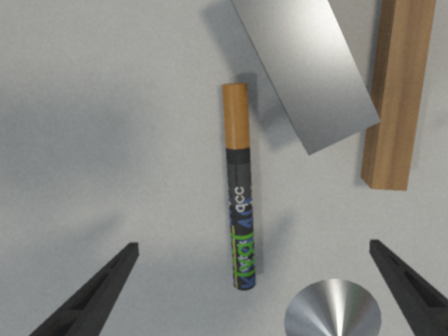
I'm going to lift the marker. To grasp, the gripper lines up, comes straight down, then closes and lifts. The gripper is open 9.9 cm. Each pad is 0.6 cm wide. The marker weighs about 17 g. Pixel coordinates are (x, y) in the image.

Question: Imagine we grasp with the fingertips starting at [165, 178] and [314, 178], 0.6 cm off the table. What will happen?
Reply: It's held firmly, and lifts cleanly.
